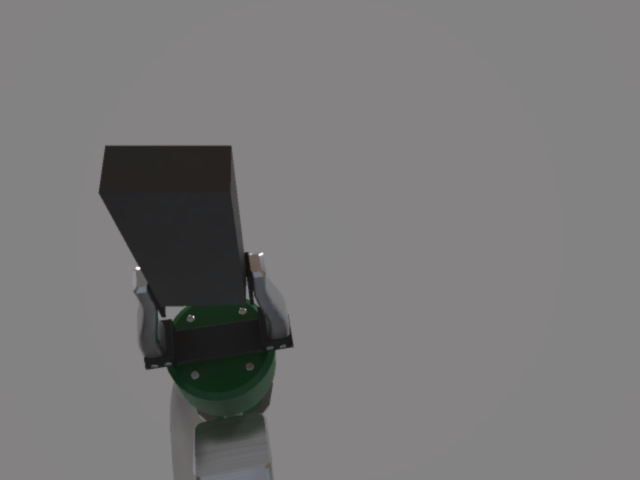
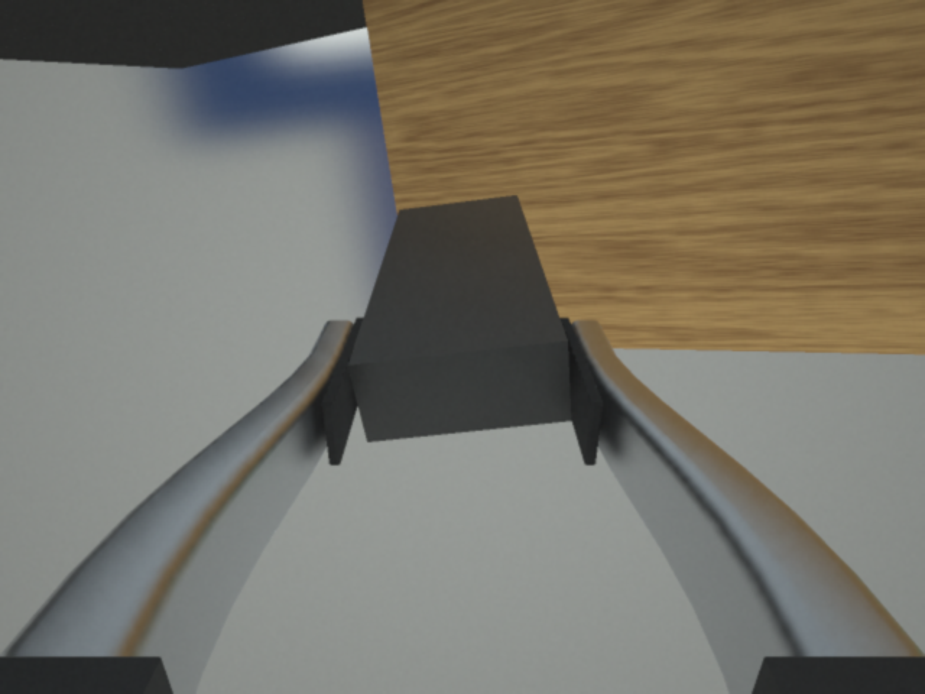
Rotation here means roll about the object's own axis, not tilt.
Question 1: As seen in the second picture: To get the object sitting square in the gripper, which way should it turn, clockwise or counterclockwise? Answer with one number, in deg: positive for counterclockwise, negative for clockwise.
-7

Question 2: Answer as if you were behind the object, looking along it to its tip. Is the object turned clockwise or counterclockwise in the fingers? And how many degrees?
Counterclockwise, 7°

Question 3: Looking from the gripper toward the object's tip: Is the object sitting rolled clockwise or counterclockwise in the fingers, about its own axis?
Counterclockwise

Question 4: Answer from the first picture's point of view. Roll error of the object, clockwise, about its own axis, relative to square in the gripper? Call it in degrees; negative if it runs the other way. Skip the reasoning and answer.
7
